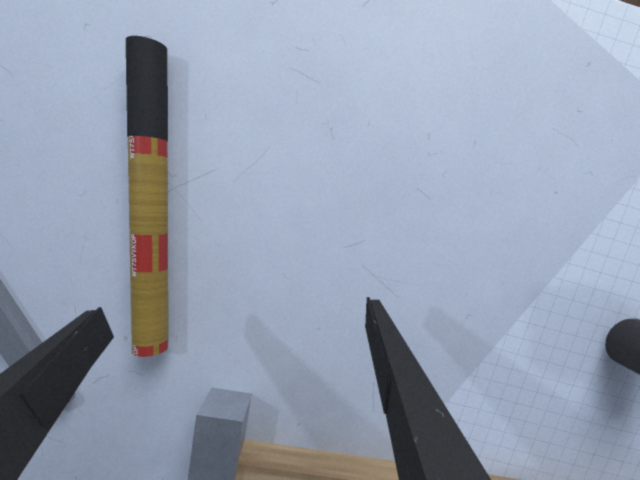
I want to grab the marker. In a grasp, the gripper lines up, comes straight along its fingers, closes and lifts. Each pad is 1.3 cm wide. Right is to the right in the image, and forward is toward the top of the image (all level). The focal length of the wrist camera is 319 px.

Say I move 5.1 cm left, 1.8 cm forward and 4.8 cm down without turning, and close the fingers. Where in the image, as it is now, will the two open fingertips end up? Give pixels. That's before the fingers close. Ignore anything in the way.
(61, 247) and (244, 241)

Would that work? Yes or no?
Yes

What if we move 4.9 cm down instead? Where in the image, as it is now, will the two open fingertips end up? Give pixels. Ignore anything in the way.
(173, 283) and (349, 277)

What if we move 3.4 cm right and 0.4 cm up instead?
(205, 326) and (471, 316)
